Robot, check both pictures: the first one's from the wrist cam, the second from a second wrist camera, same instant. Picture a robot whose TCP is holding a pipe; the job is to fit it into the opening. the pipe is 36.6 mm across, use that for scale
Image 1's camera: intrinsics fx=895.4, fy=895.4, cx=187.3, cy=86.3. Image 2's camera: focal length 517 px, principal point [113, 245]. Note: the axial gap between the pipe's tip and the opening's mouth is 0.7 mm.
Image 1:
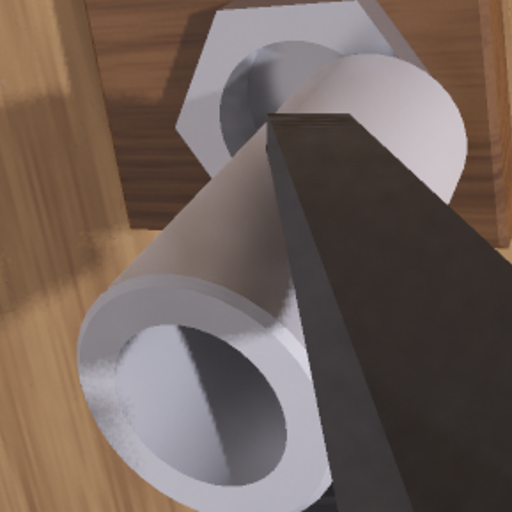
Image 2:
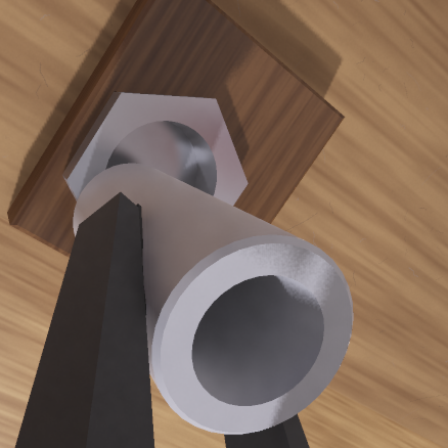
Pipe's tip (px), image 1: [374, 138]
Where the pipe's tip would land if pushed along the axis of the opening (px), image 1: [375, 137]
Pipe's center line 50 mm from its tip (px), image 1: [293, 261]
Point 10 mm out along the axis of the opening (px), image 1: [285, 143]
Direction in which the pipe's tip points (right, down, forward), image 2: [-0.22, -0.28, 0.93]
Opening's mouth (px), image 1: [301, 126]
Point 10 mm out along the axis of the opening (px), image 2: [172, 188]

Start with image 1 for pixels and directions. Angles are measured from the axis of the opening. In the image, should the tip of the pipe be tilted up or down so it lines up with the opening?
down

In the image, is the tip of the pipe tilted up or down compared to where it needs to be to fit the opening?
up
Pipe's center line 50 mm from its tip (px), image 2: [183, 271]
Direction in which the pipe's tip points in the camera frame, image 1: [0.43, -0.34, 0.83]
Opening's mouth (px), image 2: [161, 181]
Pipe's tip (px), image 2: [129, 220]
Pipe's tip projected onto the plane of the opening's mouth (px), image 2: [128, 219]

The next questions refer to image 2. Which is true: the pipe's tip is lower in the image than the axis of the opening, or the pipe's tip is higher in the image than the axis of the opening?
Lower

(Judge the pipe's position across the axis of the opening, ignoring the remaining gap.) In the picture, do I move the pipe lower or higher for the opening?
Move it higher in the picture.
